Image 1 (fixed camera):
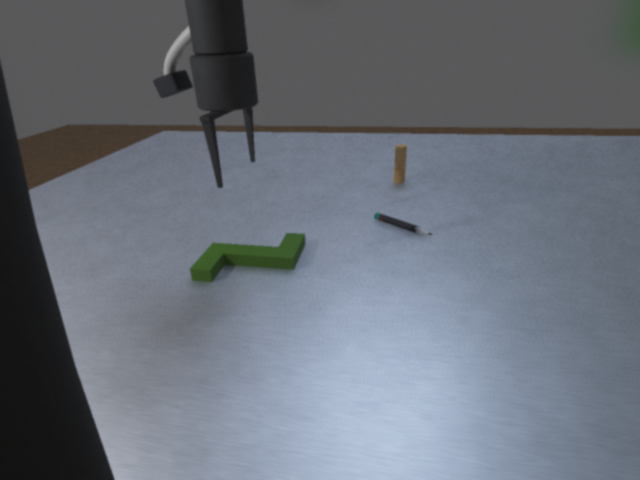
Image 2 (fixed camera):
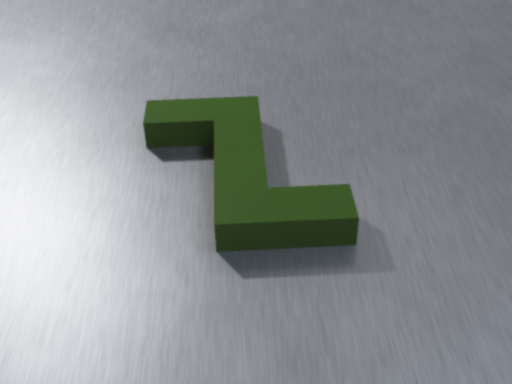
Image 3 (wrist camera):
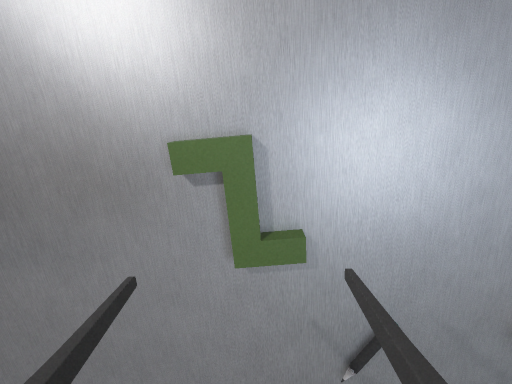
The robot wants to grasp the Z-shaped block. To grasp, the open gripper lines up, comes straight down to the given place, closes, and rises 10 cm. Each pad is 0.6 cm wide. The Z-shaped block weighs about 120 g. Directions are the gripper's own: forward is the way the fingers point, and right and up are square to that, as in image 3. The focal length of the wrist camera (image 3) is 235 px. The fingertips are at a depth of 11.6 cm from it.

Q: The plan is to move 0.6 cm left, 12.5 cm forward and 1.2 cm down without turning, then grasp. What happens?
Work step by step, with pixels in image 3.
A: Open fingertips: [191, 211] and [292, 207]
Their height above the table: 0.8 cm
Way in: clear.
The fingers overlap it by 1.1 cm from their tips.
Width at the pads: 2.9 cm
Once gripped, the pads press on it head-on.
Weight: about 120 g
Center of mass: [242, 204], 0.6 cm horizontally from the middle of where it's gripped
The pads can hold that.
Answer: It's held firmly, and lifts cleanly.

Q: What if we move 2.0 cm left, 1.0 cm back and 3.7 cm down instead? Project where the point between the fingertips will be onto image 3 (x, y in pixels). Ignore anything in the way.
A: [202, 355]

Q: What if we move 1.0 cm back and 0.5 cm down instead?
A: [239, 299]

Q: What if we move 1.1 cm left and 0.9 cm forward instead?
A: [220, 266]

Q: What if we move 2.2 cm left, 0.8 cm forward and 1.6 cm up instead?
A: [196, 241]
